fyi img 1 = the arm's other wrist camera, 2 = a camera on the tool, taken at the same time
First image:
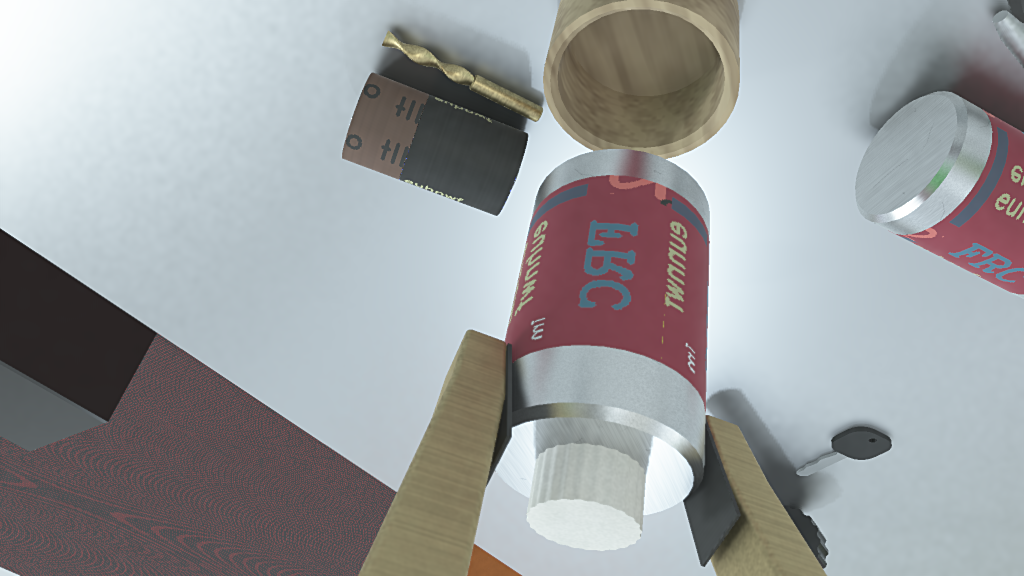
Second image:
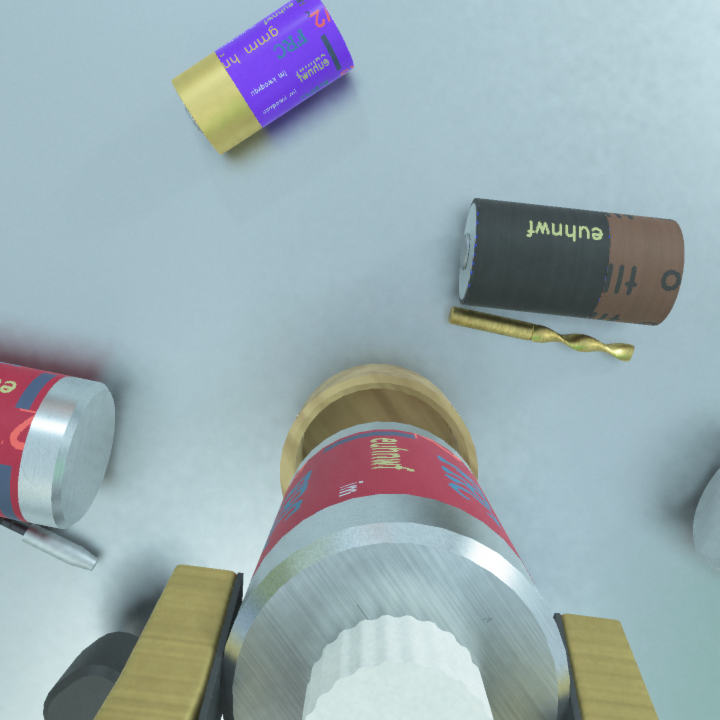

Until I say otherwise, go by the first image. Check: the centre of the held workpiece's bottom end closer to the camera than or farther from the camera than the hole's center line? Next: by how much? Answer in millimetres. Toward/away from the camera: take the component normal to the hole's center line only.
Farther, 1.9 mm
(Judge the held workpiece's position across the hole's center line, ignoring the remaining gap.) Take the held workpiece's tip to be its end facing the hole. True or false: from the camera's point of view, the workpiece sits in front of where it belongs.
False
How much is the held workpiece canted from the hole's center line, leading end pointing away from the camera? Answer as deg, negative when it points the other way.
0
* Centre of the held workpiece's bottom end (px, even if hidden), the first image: (621, 210)
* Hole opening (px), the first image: (639, 87)
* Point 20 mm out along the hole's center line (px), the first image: (634, 129)
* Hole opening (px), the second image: (378, 473)
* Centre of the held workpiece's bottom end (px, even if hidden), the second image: (383, 518)
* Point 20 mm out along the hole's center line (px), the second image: (379, 491)
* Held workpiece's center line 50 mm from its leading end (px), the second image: (389, 611)
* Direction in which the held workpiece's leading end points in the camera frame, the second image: [0.01, -0.10, 0.99]
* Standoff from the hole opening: 51.3 mm
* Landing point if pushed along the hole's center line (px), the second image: (379, 466)
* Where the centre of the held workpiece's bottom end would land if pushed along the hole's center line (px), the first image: (635, 92)
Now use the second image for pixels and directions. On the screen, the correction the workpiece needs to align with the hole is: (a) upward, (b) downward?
(b) downward
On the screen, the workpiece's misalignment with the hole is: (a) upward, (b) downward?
(a) upward
